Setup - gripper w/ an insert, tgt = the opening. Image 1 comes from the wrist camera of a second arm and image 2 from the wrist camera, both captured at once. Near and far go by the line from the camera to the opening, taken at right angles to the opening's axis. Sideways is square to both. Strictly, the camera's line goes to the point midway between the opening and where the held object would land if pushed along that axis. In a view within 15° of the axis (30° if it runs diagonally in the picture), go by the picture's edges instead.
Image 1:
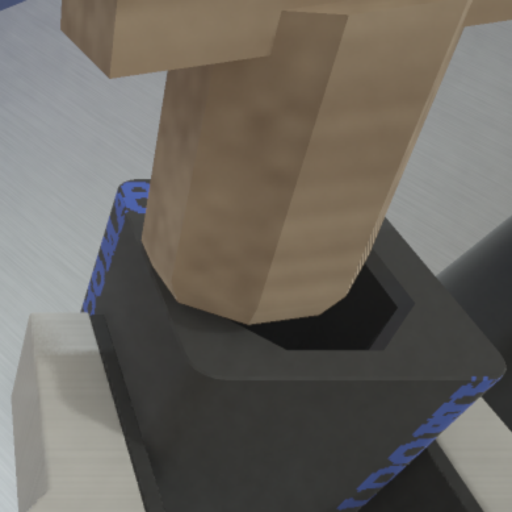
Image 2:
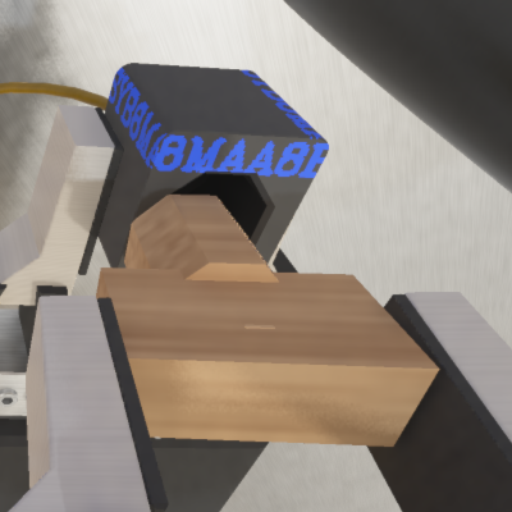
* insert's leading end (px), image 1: (242, 272)
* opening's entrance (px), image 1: (288, 273)
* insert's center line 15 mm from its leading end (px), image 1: (281, 133)
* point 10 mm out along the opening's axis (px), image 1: (334, 194)
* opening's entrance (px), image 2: (207, 225)
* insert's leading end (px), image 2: (176, 236)
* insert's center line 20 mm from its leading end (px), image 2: (206, 292)
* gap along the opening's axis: 1.5 mm
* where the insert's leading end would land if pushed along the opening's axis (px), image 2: (173, 231)
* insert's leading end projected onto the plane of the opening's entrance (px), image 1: (236, 283)
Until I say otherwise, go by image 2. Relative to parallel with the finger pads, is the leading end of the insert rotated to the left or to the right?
right
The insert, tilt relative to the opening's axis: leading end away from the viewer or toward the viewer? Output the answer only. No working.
away
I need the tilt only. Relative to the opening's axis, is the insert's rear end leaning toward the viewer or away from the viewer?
toward
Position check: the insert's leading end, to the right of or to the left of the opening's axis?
left
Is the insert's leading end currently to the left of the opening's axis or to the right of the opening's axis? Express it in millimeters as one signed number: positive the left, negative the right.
5.6
